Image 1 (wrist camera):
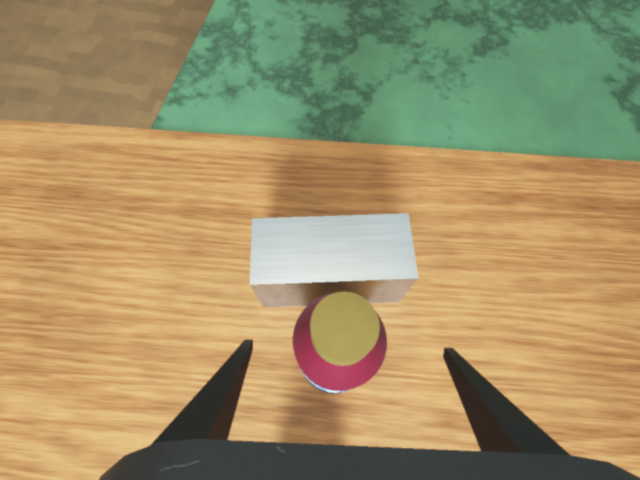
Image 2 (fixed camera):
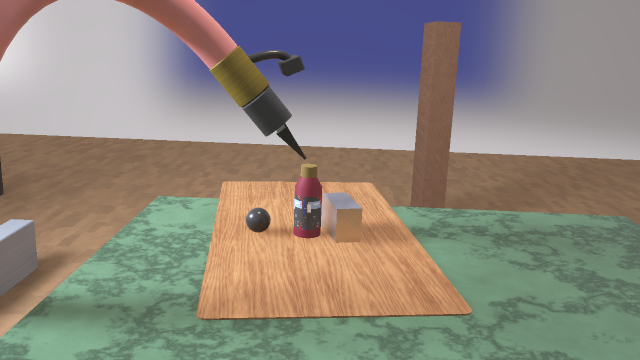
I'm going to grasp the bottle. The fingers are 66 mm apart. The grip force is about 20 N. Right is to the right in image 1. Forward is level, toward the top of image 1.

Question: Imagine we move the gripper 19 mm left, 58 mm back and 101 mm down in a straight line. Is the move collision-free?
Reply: Yes
